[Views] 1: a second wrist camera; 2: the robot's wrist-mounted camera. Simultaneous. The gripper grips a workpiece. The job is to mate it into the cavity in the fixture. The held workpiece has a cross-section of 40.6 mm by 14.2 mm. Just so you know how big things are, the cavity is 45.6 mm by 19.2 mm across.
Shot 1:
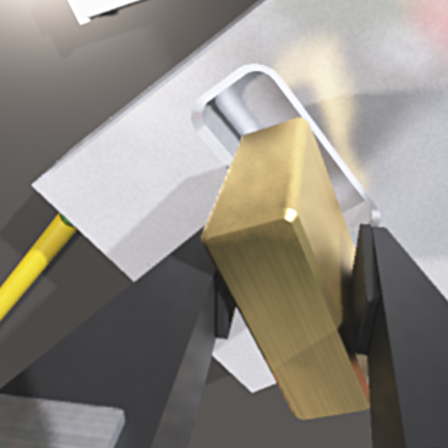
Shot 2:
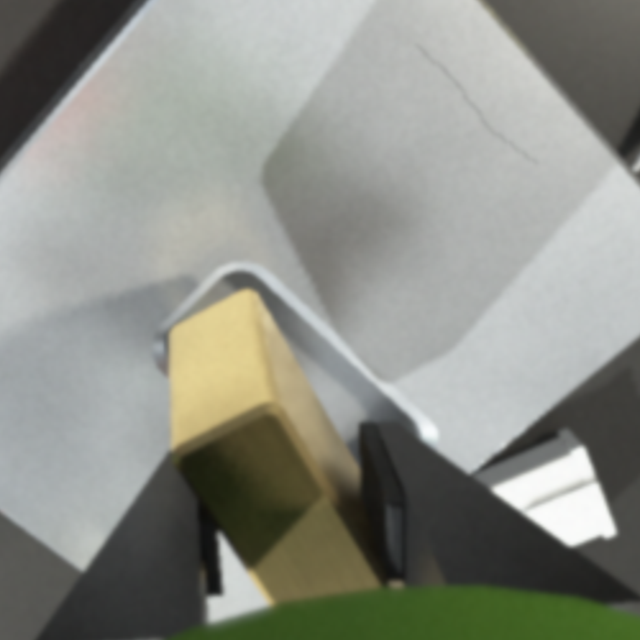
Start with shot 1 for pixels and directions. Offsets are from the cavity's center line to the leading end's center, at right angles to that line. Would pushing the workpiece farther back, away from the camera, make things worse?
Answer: Yes
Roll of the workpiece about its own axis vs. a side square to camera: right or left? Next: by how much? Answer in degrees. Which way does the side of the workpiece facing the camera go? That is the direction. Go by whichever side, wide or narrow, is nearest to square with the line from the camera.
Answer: left, 24°
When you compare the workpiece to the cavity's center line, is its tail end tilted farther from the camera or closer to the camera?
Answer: closer
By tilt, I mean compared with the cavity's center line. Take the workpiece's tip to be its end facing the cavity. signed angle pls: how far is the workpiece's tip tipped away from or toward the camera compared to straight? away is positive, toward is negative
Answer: +2°
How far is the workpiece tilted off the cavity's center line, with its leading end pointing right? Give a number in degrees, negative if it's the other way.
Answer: -2
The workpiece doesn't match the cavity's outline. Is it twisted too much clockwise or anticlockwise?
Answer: clockwise
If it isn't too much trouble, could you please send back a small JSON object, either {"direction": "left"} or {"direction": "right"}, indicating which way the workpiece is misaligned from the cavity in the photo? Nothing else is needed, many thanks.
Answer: {"direction": "right"}
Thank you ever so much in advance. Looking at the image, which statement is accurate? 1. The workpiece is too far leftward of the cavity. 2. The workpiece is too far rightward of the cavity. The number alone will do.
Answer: 2
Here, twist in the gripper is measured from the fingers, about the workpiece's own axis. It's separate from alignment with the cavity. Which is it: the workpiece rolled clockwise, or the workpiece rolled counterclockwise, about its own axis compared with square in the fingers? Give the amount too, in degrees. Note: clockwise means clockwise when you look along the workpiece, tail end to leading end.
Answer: counterclockwise, 24°
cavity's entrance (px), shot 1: (288, 171)
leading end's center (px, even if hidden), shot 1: (306, 210)
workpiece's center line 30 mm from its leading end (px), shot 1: (296, 311)
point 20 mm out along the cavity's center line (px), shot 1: (276, 221)
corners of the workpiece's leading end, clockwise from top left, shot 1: (244, 137), (303, 118), (360, 274), (308, 285)
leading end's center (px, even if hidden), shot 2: (273, 415)
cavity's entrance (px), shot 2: (298, 397)
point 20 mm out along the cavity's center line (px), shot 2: (319, 460)
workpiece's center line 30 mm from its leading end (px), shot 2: (297, 534)
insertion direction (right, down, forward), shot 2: [0.00, -0.45, 0.89]
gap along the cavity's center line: 10.5 mm
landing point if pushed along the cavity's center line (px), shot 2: (264, 384)
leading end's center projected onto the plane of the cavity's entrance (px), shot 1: (310, 185)
